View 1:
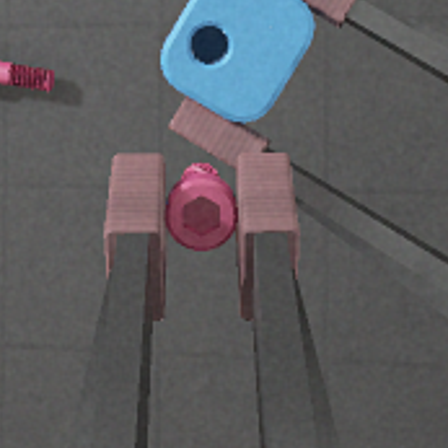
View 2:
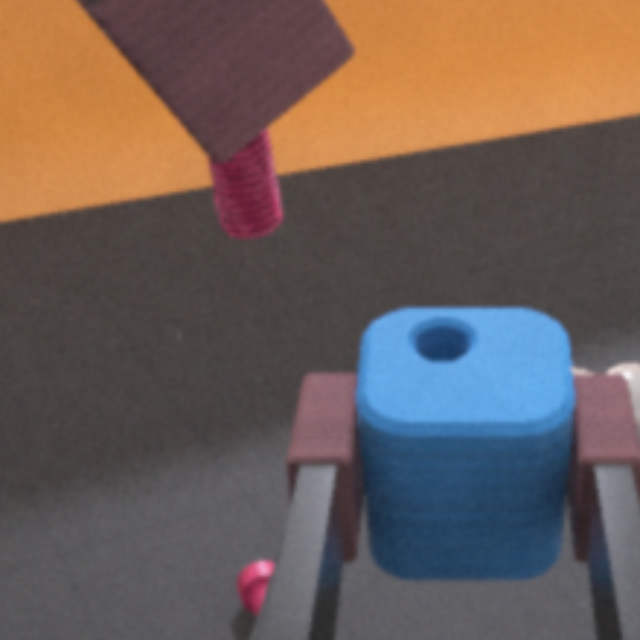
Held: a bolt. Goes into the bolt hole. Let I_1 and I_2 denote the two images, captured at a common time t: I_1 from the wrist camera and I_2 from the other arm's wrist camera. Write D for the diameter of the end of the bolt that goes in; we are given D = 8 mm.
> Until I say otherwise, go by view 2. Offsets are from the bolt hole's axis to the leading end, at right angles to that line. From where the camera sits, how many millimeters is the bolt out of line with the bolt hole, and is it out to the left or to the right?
25 mm, to the left
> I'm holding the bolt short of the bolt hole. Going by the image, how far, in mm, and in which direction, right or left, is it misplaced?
25 mm, left
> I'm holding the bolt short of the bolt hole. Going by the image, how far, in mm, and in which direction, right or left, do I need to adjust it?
25 mm, right
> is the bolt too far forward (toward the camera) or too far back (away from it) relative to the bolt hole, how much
too far forward, 9 mm
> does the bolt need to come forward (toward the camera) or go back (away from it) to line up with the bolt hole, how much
back, 9 mm
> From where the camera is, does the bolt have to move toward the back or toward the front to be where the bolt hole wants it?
back
